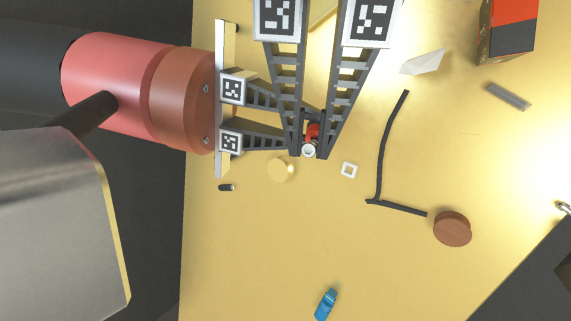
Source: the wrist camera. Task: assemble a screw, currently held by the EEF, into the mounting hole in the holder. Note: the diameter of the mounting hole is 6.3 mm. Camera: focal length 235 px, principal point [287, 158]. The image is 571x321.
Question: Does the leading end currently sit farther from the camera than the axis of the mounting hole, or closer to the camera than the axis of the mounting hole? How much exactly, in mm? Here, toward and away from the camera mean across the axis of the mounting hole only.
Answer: closer, 0.8 mm

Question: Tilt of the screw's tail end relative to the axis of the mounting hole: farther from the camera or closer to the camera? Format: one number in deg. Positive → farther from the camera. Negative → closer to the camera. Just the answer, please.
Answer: -14

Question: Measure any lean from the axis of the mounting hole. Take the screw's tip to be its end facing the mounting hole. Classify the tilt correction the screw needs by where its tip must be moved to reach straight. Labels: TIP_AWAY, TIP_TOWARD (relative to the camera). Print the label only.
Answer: TIP_TOWARD

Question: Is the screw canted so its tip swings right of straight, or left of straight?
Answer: Right

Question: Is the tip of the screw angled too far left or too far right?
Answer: Too far right

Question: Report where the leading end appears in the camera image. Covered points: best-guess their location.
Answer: [313, 143]

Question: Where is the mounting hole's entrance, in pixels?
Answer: [315, 139]

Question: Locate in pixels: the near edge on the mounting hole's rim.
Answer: [315, 135]

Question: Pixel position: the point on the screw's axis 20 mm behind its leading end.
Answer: [308, 150]

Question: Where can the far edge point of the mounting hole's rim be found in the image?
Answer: [315, 144]

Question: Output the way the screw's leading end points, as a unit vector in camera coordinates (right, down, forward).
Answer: [0.24, -0.22, 0.95]

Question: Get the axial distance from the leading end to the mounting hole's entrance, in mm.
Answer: 7.5 mm

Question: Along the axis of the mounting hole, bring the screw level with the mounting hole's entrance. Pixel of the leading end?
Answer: [313, 138]
